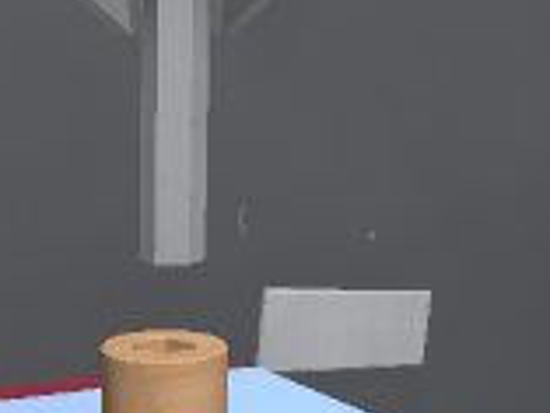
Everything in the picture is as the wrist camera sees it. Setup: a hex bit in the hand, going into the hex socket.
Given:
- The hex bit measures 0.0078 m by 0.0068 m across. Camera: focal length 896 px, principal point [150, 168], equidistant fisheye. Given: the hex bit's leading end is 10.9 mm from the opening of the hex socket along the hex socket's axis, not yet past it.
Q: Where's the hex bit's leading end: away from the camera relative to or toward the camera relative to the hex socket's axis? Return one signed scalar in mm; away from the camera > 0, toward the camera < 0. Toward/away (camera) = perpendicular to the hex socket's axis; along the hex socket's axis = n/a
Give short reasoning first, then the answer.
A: Leading end at [171, 262], hex socket at [163, 344]
Gap along the axis ≈ 10.9 mm
Pushed straight in, it lands at [172, 350]
Its miss has a component of 6.6 px toward the camera
Scale that way ≈ 1.99 px/mm
Offset = 6.6 / 1.99 = 3.3 mm
Answer: -3.3

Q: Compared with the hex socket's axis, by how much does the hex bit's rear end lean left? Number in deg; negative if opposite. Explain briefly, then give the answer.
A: Leading end at [171, 262]
30 mm back along its center line: [175, 9]
If it were straight, that would be at [169, 10]
The difference has a component of 6.1 px right
At about 8.5 px/mm, that's 6.1 / 8.5 = 0.7 mm
Its rear end leans asin(0.7 / 30) = 1° that way, so its leading end points left
Answer: -1
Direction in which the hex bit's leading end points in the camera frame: [-0.01, 0.99, 0.11]
